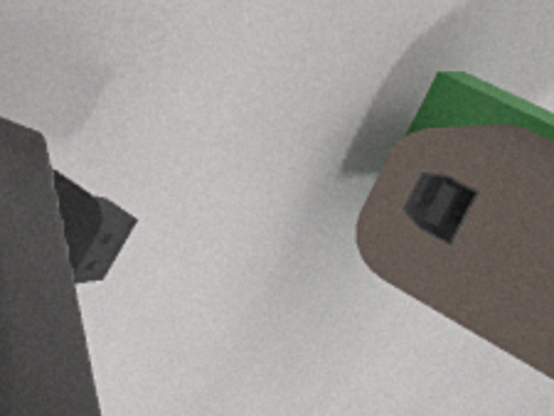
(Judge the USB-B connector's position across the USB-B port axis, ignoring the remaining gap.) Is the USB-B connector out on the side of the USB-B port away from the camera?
Yes
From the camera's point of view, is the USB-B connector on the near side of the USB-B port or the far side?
The far side.
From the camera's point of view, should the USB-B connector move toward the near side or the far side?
Toward the near side.
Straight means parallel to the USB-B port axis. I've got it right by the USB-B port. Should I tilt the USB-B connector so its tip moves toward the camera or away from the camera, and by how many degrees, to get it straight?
Tip toward the camera, 8°
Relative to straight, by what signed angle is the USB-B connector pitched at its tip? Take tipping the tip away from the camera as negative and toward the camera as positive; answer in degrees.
-8°
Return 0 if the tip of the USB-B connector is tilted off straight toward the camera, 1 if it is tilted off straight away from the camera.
1
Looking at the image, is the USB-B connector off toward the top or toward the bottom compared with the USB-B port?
It's off toward the top of the image.
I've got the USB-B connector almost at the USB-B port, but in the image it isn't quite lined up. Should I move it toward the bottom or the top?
bottom
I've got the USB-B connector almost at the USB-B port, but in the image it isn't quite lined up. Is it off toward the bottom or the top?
top
